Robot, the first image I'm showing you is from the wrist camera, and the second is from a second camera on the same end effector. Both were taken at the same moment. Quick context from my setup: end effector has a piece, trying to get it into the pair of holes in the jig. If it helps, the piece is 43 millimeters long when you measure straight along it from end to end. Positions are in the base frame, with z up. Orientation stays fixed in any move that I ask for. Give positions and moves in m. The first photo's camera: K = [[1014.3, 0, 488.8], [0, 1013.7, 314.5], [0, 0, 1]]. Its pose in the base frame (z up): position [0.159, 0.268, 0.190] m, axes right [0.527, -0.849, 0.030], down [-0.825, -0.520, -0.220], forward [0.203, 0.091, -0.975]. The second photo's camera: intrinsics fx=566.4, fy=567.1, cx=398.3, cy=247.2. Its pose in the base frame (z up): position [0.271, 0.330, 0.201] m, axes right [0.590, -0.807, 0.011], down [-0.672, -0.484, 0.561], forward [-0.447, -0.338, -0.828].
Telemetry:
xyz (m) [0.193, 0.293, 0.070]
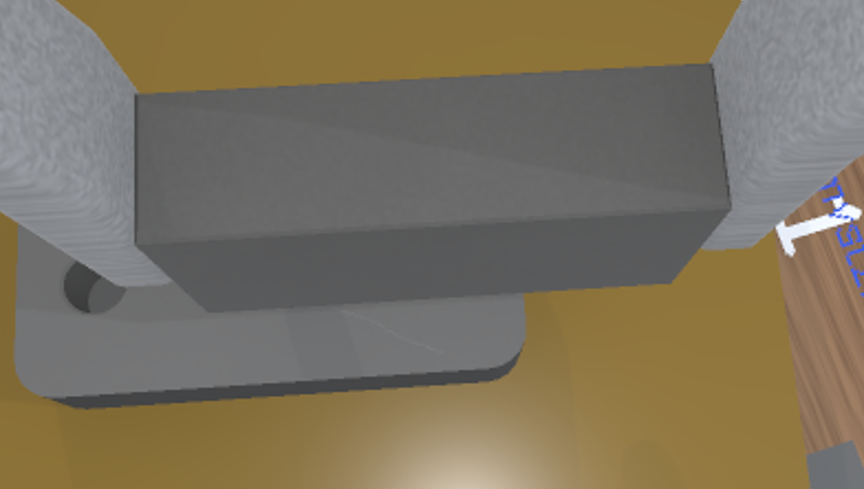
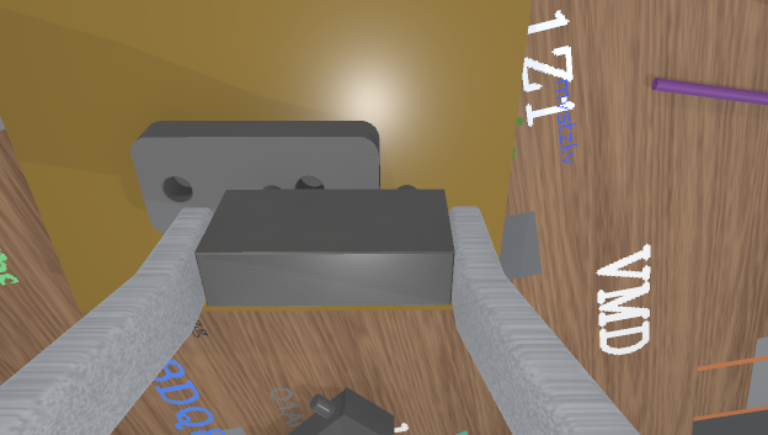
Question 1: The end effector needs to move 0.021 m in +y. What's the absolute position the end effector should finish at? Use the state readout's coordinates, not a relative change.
[0.193, 0.314, 0.070]
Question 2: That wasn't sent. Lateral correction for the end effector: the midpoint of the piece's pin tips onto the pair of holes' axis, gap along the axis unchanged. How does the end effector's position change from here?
[-0.017, 0.025, 0.000]
